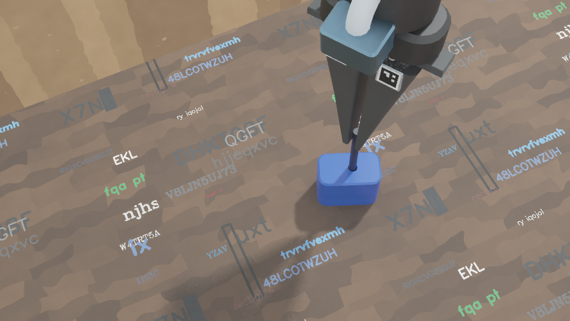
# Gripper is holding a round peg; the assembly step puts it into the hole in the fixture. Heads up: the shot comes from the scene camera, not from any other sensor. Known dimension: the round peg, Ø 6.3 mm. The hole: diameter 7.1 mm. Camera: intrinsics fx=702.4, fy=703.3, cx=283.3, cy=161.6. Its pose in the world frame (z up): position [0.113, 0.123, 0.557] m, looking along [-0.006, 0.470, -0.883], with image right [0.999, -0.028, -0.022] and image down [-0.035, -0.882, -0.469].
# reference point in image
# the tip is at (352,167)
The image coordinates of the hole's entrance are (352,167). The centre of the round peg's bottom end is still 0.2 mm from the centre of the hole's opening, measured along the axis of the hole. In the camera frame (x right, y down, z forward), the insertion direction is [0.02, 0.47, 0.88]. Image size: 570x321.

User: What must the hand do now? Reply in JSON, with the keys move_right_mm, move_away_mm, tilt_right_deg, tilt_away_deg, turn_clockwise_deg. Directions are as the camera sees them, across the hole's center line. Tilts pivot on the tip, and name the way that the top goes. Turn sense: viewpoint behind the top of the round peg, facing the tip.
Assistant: {"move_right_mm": 0.4, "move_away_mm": -0.1, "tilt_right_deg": 0, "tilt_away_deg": 0, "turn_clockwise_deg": 0}
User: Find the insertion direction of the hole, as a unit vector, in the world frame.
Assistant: [0.00, 0.00, -1.00]
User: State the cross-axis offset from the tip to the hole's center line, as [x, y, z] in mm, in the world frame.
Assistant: [0.3, -0.2, 0.0]
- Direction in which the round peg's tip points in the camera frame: [0.02, 0.47, 0.88]
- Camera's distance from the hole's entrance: 58.4 cm
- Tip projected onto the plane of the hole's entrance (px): (352,167)
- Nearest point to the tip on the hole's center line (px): (352,167)
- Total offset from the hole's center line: 0.4 mm
